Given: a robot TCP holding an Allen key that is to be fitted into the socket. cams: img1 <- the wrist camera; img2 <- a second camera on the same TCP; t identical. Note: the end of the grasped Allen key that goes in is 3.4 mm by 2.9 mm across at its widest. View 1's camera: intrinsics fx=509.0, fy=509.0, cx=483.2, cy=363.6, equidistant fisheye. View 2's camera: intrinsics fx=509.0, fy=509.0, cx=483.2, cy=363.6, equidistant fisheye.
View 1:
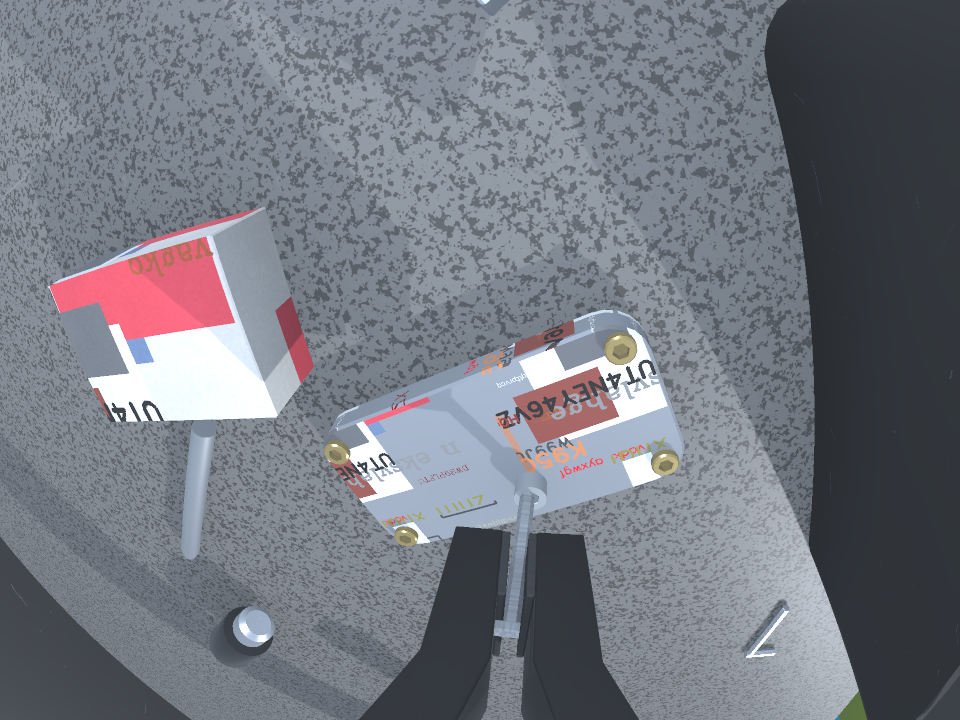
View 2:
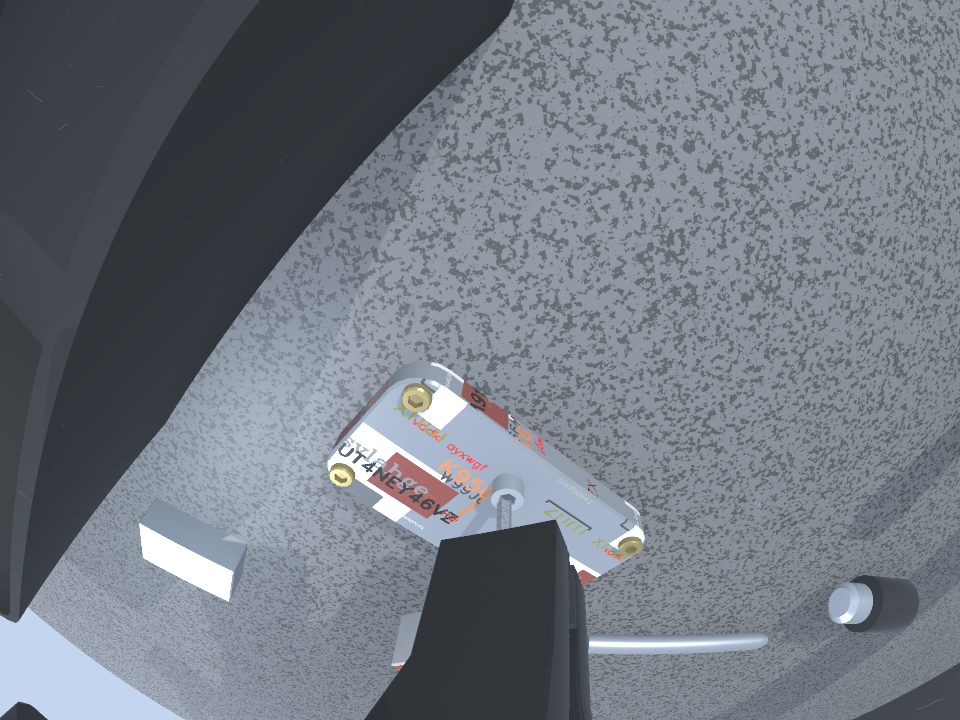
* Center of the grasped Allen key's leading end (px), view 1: (527,496)
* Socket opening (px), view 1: (530,498)
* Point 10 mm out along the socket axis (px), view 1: (527,532)
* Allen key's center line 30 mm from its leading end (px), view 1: (512,610)
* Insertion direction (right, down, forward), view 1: [0.12, -0.50, 0.86]
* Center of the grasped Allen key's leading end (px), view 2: (504,503)
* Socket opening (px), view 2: (507,500)
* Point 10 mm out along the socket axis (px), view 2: (505,533)
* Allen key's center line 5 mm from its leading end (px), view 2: (504,520)
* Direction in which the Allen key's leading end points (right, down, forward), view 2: [0.04, -0.52, 0.85]
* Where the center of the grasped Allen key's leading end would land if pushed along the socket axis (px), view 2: (504,503)
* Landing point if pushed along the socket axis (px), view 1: (527,495)
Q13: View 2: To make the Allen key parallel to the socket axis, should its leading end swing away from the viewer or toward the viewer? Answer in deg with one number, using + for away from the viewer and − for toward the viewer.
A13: 1
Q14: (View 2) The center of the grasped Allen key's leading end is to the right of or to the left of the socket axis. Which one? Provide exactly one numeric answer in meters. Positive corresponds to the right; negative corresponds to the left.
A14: -0.001
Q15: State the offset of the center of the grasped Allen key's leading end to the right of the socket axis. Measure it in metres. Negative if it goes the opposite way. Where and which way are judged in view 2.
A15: -0.001
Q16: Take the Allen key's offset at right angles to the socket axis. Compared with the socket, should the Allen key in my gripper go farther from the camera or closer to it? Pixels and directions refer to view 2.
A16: It should go closer to the camera.
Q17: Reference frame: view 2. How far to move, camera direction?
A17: 1 mm toward the camera.
